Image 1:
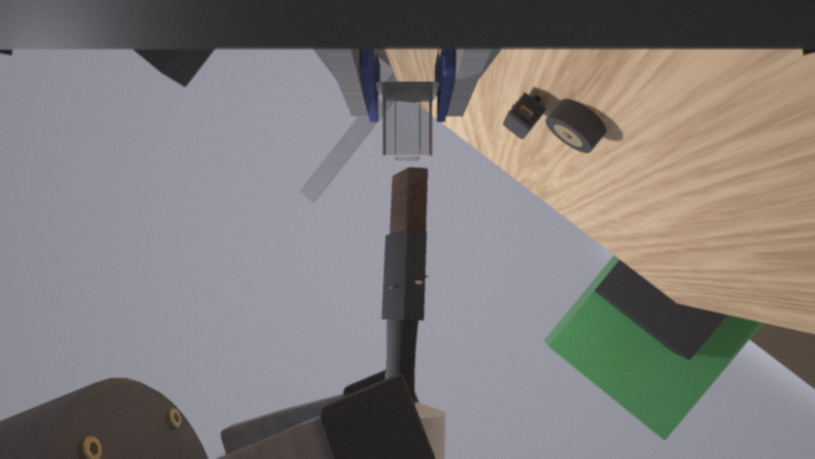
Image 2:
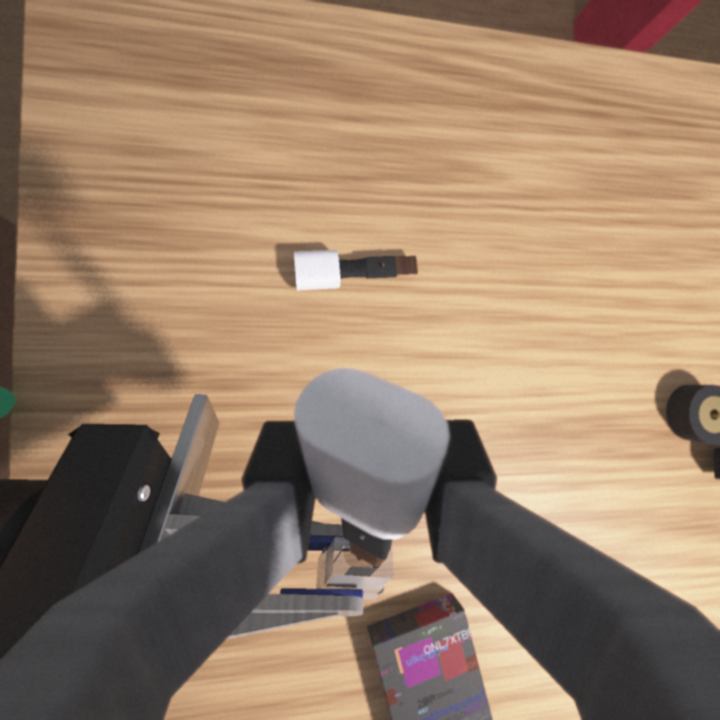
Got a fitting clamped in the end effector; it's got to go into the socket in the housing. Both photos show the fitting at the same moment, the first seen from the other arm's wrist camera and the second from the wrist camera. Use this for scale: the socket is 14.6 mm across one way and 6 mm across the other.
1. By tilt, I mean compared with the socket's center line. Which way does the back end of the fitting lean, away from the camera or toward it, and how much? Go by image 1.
Toward the camera, 14 degrees.
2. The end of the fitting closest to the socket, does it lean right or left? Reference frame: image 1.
It leans right.
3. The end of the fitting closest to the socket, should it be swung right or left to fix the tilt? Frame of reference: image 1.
It should be swung left.
